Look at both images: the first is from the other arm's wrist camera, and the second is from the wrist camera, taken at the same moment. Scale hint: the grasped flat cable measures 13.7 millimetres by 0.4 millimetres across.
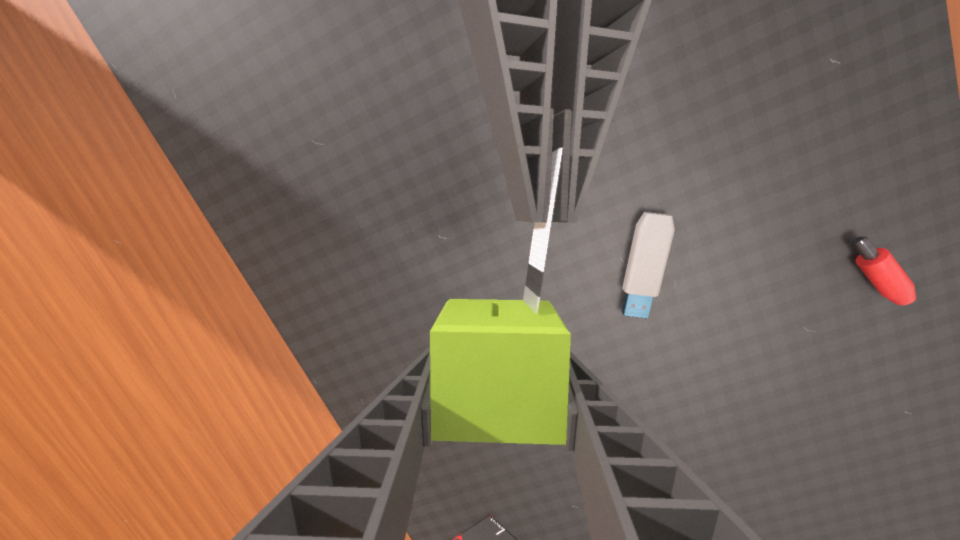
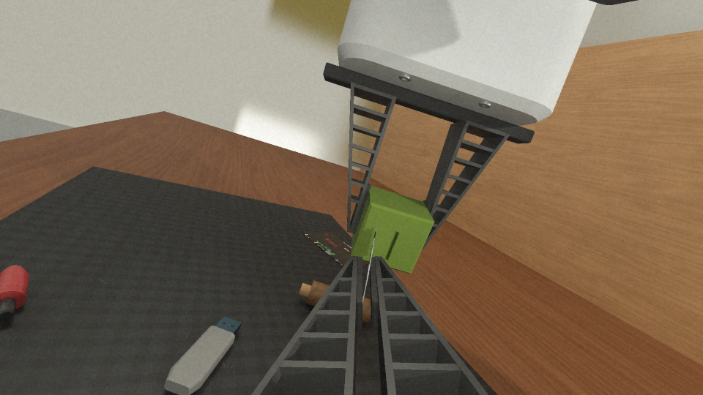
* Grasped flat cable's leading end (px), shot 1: (529, 306)
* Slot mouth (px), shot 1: (495, 308)
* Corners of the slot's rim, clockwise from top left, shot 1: (492, 302), (498, 302), (498, 316), (492, 315)
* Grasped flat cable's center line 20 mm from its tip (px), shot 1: (541, 226)
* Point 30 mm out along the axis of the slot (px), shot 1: (497, 186)
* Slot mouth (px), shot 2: (391, 246)
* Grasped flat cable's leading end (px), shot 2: (373, 241)
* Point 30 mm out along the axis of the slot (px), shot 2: (399, 289)
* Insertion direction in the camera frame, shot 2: [0.04, -0.34, 0.94]
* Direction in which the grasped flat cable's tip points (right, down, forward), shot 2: [0.15, -0.30, 0.94]
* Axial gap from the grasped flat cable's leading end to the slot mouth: 0.7 mm
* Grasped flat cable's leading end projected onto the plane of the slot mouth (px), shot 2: (373, 241)
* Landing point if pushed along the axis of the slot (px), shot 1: (529, 309)

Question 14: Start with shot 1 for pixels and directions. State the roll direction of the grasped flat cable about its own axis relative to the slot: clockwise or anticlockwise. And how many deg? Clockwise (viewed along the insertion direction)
8.4 degrees anticlockwise

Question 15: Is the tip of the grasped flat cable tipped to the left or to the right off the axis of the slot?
Left

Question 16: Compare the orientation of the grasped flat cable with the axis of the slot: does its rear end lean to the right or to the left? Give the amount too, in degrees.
6.7 degrees right

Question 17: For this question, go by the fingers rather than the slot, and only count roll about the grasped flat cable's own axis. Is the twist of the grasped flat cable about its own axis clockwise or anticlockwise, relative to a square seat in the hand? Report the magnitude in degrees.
9.7 degrees clockwise

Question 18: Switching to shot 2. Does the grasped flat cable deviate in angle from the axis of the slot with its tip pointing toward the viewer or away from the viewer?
Away

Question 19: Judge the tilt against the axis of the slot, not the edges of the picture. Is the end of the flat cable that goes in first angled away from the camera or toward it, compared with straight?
away
